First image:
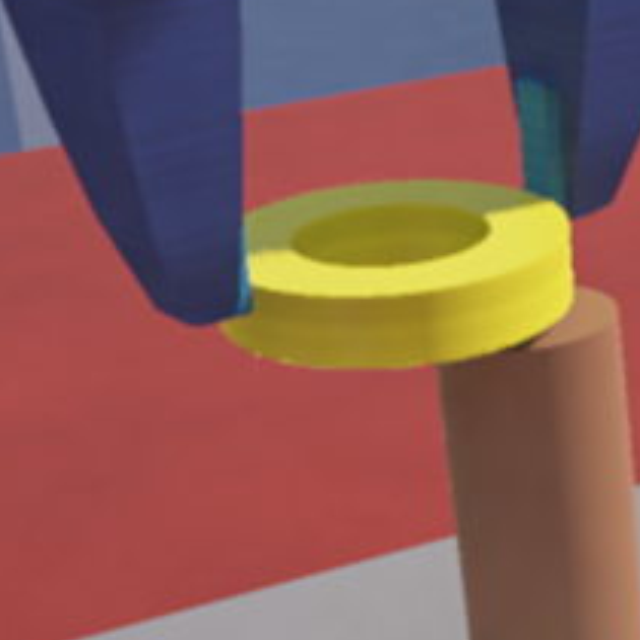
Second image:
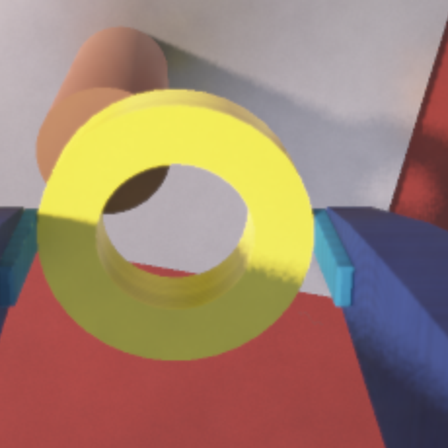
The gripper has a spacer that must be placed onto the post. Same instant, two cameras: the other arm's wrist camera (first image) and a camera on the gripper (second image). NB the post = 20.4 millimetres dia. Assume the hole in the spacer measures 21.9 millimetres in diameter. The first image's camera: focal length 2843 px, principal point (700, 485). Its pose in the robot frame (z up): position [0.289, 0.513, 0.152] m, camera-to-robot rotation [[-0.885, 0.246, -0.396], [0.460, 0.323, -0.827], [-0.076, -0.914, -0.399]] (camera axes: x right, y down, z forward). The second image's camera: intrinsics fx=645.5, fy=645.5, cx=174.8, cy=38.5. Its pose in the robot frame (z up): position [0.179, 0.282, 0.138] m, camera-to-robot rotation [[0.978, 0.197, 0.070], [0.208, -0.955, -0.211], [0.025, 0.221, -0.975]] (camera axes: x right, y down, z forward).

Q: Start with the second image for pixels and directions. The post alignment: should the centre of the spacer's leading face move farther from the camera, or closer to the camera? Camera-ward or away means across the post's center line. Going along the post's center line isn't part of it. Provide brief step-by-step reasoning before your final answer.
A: The second image: leading end at (175, 211), post at (104, 152)
The first image: leading end at (396, 305), post at (524, 316)
Let g be the gap along the axis, d the offset away from the second image's camera, and s the offset to the right in the second image
s ≈ 11.2 mm
In the second image it looks 6.5 mm out along the axis: 0.39 g + 0.91 d - 0.13 s = 6.5
In the first image it looks 2.6 mm out along the axis: 0.94 g + 0.29 d - 0.17 s = 2.6
Solving: g = 2.4 mm, d = 7.7 mm
Final answer: Closer
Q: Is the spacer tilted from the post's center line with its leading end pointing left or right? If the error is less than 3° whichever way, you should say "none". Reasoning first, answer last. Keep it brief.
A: Leading end at (175, 211)
10 mm back along its center line: (175, 245)
If it were straight, that would be at (177, 247)
The difference has a component of 2.0 px left
At about 7.4 px/mm, that's 2.0 / 7.4 = 0.3 mm
Its rear end leans asin(0.3 / 10) = 2° that way, so its leading end points right
Final answer: none
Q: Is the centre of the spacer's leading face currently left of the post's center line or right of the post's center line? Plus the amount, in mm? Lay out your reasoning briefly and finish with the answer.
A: Leading end at (175, 211), post at (104, 152)
Gap along the axis ≈ 2.4 mm
Pushed straight on, it lands at (174, 203)
Its miss has a component of 74.1 px right
Scale that way ≈ 6.59 px/mm
Offset = 74.1 / 6.59 = 11.2 mm
Final answer: Right, 11.2 mm
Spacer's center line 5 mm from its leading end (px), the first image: (392, 262)
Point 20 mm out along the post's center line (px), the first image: (505, 139)
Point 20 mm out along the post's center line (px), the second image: (90, 217)
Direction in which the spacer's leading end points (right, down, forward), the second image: [0.00, -0.20, 0.98]
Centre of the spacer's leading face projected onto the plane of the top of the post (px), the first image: (399, 326)
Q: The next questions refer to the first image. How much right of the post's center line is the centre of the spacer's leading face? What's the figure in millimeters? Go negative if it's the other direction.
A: -13.6
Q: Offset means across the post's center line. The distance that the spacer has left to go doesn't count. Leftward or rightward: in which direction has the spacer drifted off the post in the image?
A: Leftward
